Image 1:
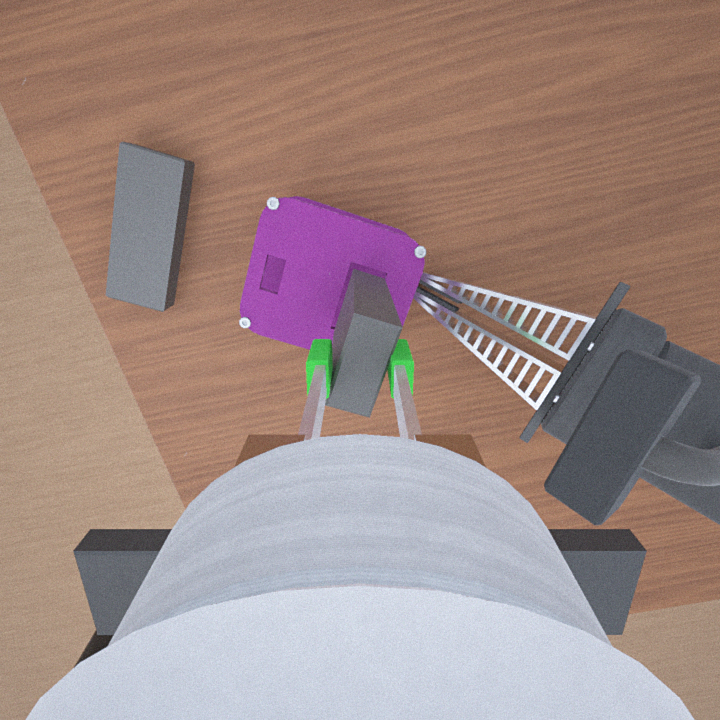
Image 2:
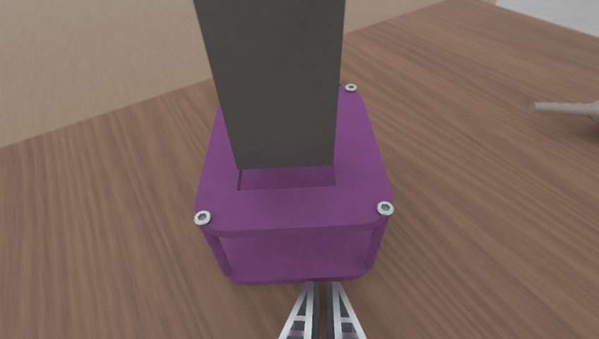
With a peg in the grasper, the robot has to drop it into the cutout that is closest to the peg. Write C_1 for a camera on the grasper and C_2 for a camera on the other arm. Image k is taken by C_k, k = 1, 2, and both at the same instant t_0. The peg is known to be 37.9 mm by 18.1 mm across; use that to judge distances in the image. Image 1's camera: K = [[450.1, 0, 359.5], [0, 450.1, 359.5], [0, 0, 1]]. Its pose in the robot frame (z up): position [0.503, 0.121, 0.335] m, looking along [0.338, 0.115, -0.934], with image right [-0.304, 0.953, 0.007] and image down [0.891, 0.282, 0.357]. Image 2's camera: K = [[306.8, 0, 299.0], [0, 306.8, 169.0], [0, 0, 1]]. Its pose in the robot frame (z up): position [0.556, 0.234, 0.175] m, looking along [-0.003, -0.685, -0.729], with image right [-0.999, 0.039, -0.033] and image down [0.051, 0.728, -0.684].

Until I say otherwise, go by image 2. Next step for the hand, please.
It's lined up and straight, so guide it straight in.
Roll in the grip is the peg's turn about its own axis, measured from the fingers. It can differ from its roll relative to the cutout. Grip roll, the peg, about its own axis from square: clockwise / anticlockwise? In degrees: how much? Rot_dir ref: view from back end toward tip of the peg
clockwise, 18°
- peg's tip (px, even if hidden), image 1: (358, 305)
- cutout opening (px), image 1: (358, 301)
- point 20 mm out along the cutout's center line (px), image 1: (358, 310)
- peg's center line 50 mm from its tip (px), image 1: (360, 331)
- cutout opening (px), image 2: (286, 169)
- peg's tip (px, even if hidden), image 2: (285, 153)
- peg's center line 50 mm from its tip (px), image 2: (274, 33)
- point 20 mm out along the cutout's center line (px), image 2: (283, 134)
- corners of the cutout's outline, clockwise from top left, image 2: (241, 154), (330, 149), (336, 185), (236, 190)
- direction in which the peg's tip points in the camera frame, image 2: [0.03, 0.68, 0.73]
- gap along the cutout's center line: 9.7 mm
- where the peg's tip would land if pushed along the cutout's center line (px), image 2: (286, 169)
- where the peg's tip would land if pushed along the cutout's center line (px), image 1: (358, 301)
